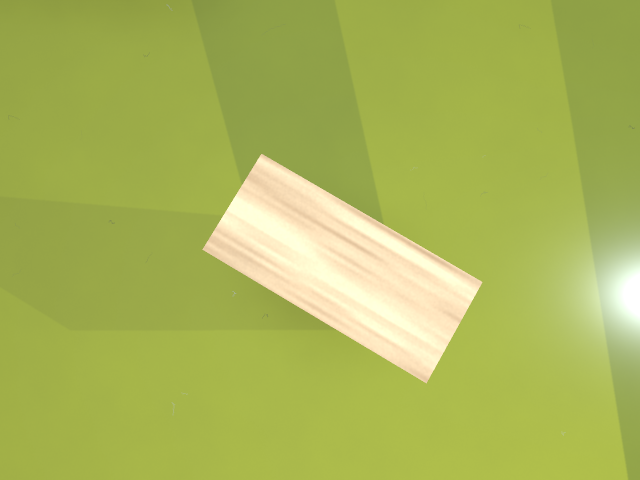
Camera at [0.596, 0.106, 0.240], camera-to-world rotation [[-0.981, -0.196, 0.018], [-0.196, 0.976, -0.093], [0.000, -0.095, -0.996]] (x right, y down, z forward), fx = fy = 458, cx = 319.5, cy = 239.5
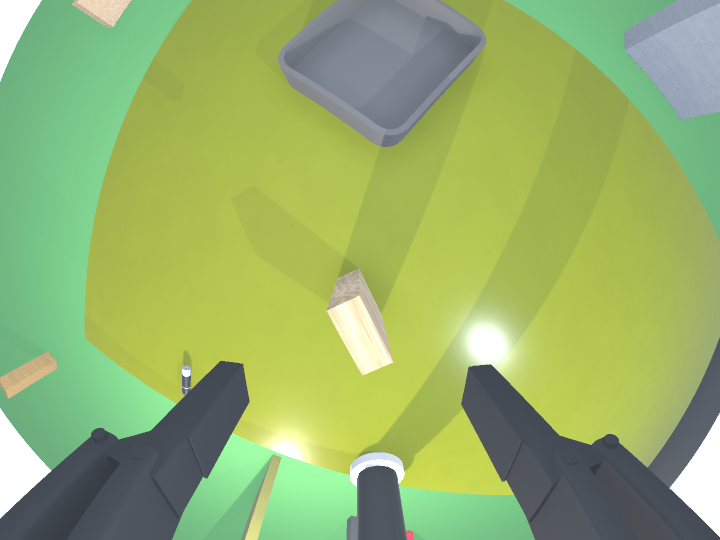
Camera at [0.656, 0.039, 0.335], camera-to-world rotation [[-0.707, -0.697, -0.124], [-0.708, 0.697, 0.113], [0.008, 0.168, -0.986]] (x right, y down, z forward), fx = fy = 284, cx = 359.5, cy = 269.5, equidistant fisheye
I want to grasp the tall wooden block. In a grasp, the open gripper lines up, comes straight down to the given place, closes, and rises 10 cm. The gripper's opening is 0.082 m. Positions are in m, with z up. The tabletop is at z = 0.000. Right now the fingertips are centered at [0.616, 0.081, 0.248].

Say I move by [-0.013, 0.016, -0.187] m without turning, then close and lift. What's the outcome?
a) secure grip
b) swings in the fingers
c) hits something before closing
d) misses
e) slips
a
